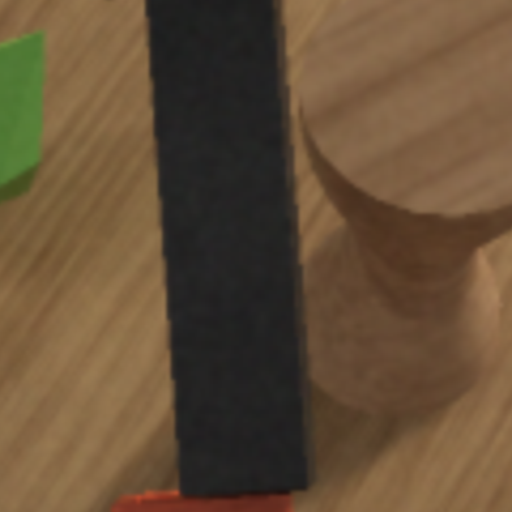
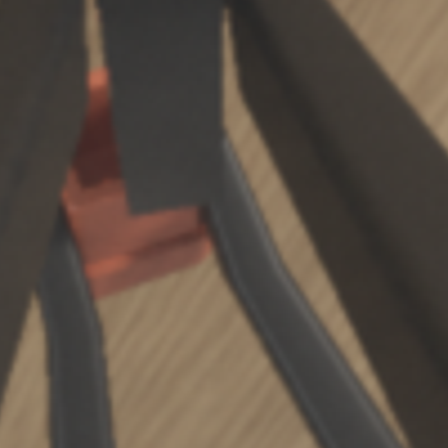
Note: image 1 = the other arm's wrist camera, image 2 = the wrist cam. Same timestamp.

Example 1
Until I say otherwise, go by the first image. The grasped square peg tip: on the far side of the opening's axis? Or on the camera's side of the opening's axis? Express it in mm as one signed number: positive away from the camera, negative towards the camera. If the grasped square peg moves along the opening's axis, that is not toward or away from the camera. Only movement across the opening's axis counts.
-7

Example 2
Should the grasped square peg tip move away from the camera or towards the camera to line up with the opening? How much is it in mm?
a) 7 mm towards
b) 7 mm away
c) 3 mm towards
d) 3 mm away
b

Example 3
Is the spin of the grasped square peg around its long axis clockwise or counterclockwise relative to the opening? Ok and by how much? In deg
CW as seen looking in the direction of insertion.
9° clockwise

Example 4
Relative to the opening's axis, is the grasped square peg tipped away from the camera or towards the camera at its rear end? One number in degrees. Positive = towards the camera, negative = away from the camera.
0

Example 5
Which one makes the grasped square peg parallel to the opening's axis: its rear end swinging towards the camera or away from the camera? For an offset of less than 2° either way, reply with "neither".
neither
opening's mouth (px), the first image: (200, 493)
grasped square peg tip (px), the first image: (251, 490)
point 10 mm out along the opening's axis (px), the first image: (193, 399)
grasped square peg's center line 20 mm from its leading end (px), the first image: (237, 293)
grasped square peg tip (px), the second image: (167, 165)
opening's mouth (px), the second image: (113, 128)
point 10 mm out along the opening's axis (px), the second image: (108, 98)
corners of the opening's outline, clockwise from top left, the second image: (52, 100), (143, 69), (176, 157), (81, 189)
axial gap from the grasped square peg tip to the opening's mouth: 0 mm
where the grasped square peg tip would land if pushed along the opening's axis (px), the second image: (167, 165)
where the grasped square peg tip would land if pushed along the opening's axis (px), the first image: (251, 492)

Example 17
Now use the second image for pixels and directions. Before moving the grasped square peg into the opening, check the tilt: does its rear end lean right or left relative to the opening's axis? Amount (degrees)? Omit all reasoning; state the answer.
0°

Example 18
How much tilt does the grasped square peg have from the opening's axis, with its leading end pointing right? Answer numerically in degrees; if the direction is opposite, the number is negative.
0
